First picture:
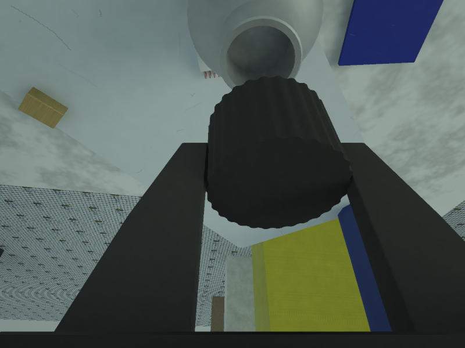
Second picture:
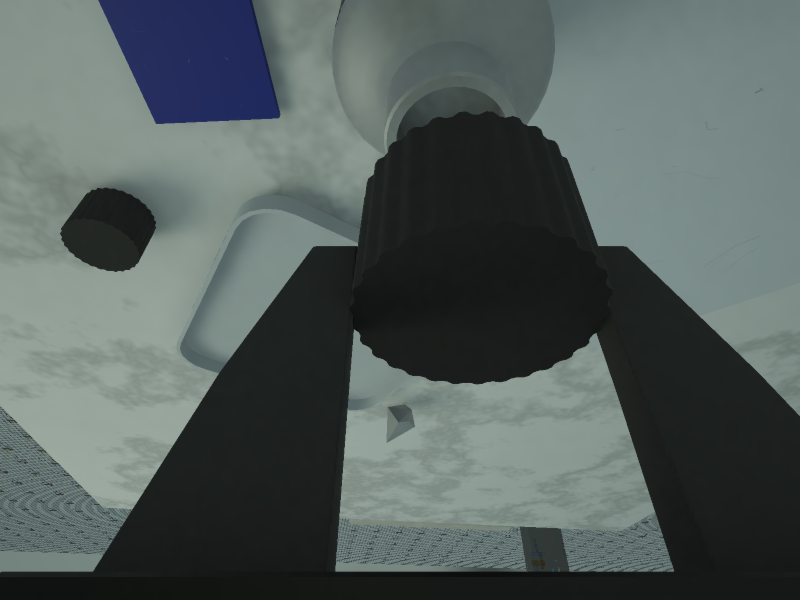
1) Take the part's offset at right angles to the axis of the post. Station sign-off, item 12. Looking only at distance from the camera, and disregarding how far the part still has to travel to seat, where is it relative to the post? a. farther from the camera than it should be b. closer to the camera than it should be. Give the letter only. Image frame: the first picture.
a
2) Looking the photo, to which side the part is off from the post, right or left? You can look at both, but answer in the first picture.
Left
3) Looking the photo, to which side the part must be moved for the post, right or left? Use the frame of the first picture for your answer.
Right
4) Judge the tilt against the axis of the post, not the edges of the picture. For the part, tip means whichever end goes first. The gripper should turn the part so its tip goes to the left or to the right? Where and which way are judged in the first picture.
So the tip goes to the right.
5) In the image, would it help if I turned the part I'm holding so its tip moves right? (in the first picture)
Yes
